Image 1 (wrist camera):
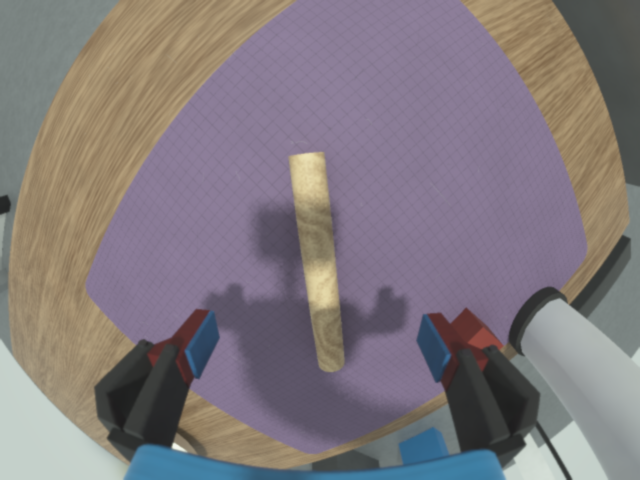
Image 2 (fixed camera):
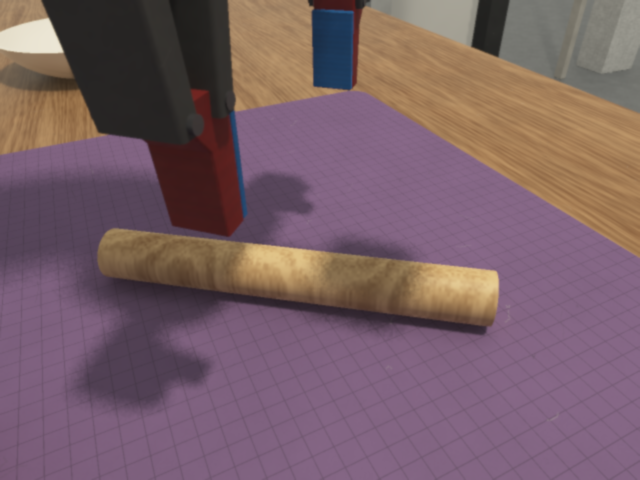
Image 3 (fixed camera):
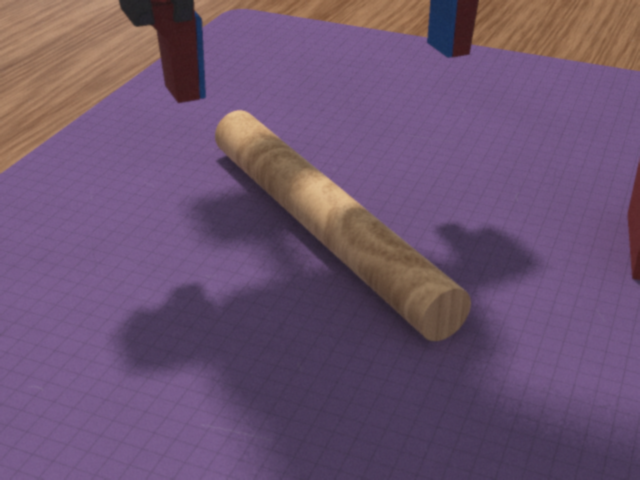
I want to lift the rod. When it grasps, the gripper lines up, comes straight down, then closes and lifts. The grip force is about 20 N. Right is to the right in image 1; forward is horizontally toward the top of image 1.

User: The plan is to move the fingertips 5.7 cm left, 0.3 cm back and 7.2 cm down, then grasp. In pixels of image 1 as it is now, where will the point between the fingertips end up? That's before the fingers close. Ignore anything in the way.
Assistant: (247, 274)

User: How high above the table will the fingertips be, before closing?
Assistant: 0.9 cm

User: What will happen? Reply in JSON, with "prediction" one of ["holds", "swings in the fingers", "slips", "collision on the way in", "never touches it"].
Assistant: {"prediction": "collision on the way in"}
